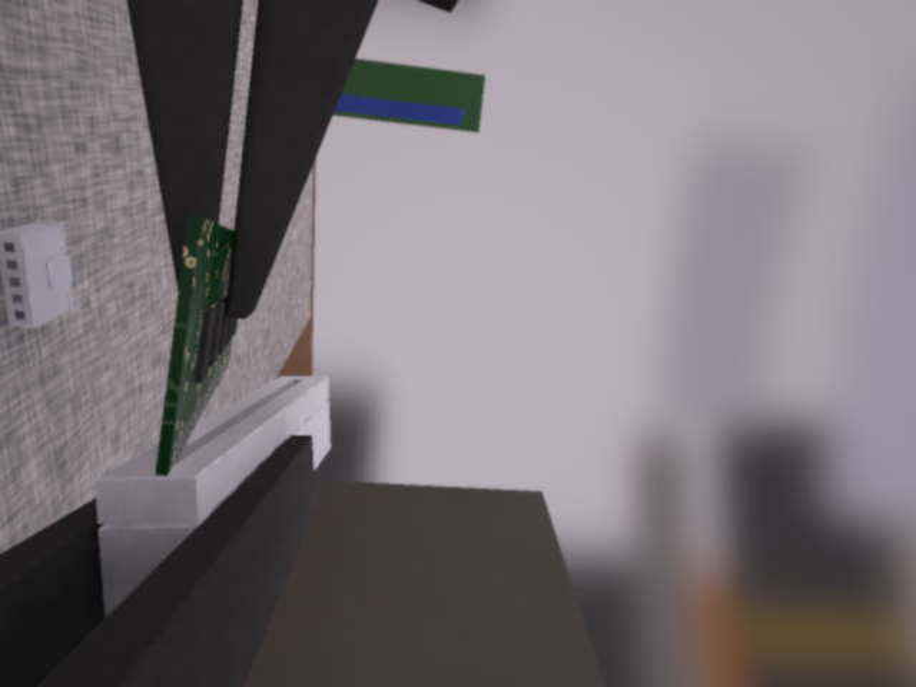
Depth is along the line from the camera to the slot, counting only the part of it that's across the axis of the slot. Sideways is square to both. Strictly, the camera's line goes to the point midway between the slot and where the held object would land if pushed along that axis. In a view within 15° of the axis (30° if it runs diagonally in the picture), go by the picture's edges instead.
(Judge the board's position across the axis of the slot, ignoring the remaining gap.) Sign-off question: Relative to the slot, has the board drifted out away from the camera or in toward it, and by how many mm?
In toward the camera, 13.8 mm
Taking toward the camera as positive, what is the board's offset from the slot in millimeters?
13.8 mm
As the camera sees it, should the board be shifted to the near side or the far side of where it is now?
the far side
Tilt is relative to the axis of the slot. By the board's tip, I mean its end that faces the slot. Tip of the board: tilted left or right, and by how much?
Left by 10°
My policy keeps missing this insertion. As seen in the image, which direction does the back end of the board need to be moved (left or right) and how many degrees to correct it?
Left, 10 degrees
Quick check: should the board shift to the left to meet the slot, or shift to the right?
It should shift to the right.
